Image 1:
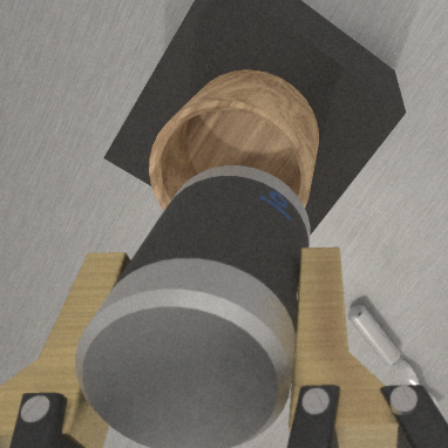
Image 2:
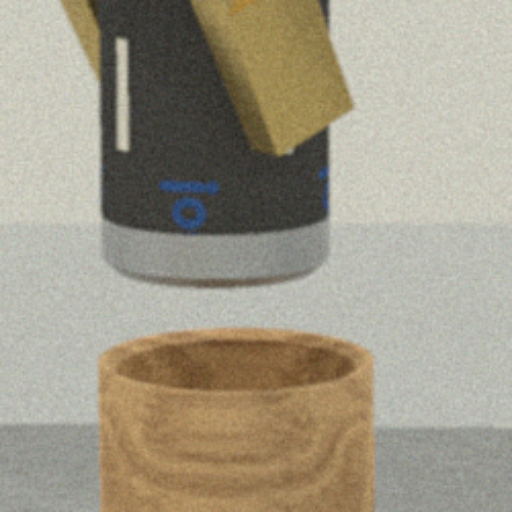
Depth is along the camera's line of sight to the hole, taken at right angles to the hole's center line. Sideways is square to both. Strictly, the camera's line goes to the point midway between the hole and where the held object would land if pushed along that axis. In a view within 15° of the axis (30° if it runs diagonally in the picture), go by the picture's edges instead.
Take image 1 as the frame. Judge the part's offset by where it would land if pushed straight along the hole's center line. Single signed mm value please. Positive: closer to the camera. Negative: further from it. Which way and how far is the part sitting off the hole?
-3.4

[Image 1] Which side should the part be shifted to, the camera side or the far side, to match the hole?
The camera side, 3.4 mm.

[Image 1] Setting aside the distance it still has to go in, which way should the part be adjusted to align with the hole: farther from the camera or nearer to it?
Nearer

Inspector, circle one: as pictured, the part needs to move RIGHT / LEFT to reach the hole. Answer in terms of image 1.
Left

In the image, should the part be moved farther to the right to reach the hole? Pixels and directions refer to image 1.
No

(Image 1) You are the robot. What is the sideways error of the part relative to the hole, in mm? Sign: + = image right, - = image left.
+8.0 mm
